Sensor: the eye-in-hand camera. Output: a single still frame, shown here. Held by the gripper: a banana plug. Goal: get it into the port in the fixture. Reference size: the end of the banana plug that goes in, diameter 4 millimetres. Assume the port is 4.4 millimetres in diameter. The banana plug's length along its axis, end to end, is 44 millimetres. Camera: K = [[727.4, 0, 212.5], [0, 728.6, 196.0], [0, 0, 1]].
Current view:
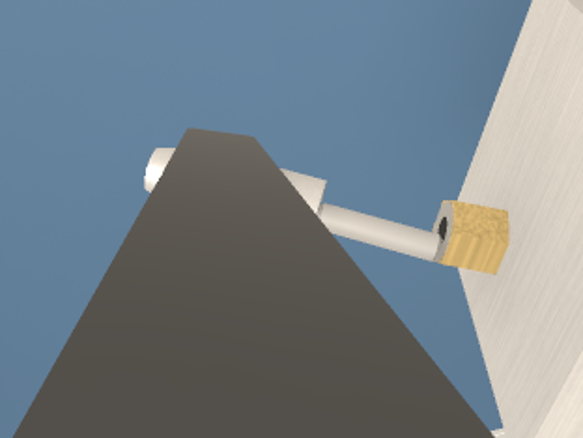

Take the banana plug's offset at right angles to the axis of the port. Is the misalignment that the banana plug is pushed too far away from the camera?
No
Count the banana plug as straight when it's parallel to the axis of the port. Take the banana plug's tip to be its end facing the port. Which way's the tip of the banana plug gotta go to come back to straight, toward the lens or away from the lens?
Away
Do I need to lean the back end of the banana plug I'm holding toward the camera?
Yes.
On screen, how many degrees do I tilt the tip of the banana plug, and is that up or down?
4.6°, up
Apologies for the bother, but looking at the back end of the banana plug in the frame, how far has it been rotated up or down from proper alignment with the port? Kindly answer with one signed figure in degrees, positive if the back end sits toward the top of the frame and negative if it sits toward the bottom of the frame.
+4.6°
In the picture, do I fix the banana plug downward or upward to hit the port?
Fix it upward in the picture.
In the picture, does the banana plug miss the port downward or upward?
It misses downward in the picture.
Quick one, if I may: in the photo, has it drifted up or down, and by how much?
Down, 3 mm
